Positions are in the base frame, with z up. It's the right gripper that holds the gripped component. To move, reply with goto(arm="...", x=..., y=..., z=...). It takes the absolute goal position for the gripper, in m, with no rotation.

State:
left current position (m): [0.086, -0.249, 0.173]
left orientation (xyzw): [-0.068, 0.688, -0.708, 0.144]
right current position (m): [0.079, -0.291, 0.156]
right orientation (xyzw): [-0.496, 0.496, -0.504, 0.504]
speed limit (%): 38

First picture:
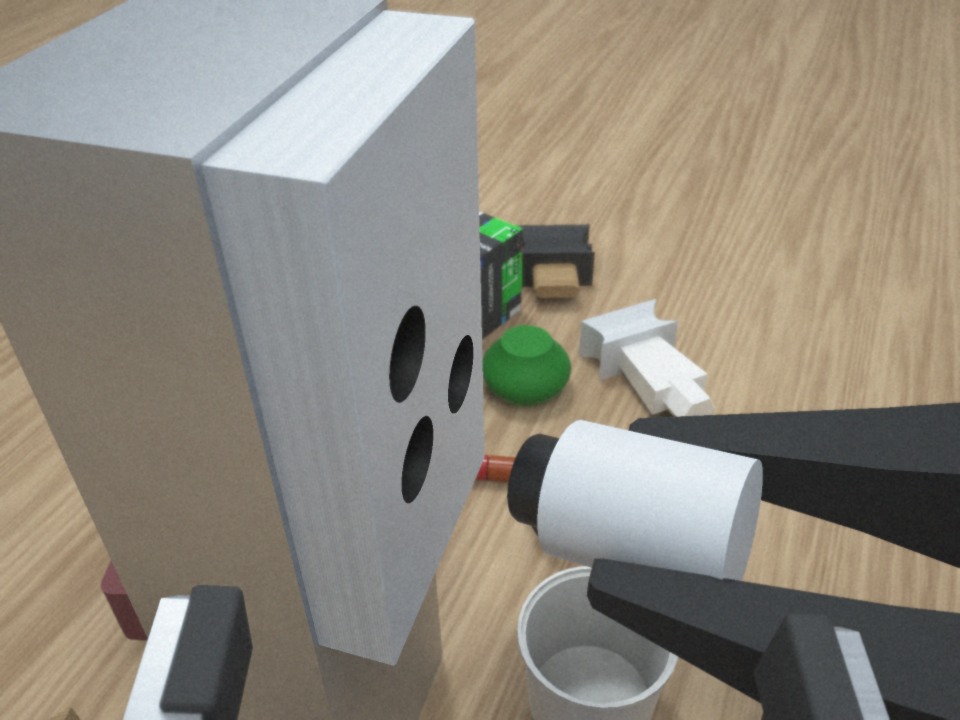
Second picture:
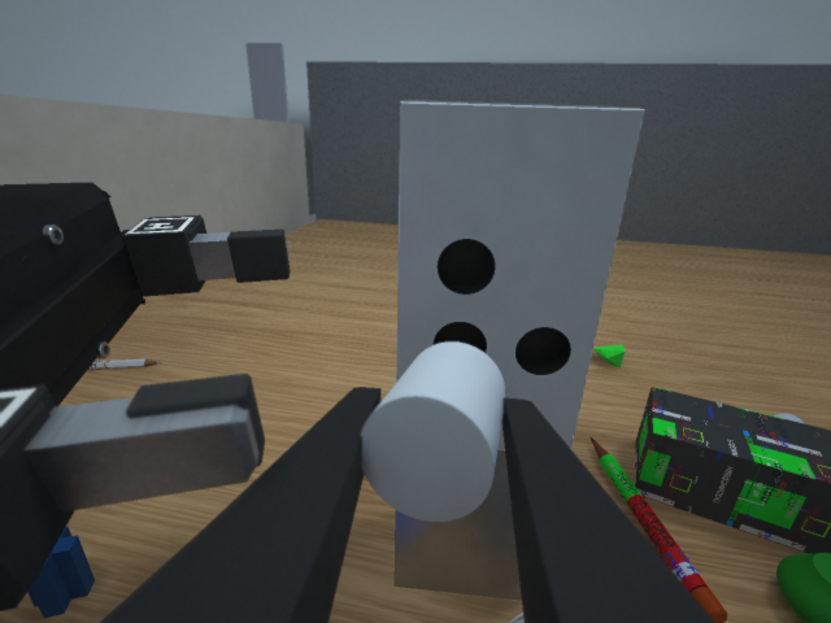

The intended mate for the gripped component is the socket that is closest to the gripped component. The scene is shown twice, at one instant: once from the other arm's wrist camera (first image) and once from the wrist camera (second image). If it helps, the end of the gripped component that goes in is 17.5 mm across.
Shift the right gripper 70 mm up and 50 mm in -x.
goto(arm="right", x=0.029, y=-0.291, z=0.226)
